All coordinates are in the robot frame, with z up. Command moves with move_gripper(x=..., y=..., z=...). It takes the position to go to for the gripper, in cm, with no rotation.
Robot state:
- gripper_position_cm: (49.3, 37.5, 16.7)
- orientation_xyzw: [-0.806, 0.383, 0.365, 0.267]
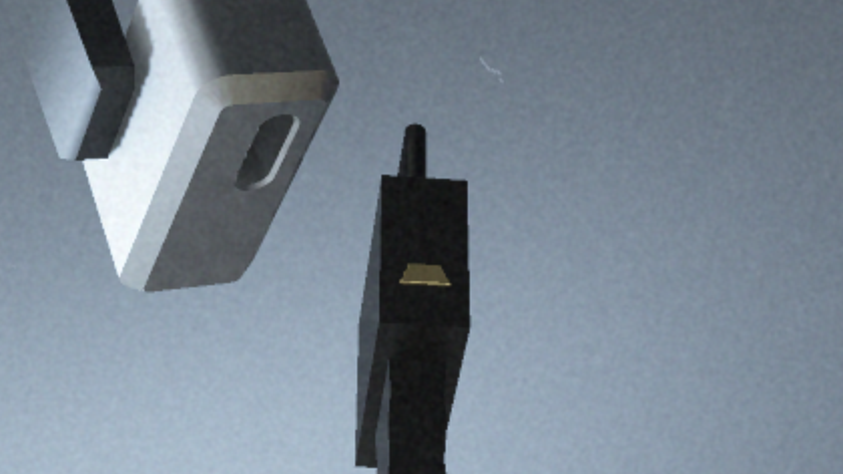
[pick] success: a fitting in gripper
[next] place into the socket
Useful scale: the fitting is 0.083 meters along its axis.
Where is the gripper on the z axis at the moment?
16.7
